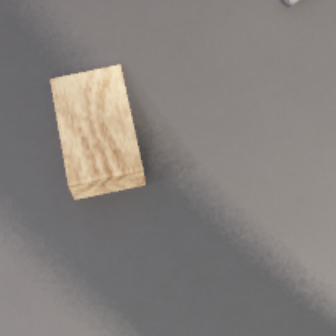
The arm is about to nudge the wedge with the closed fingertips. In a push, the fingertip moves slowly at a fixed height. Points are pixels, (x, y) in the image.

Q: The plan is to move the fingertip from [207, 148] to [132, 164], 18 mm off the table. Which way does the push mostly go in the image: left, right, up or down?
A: left

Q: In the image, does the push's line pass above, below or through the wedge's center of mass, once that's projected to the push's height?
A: Below it

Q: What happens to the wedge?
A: It slides, and turns clockwise by about 20° (seen from above).
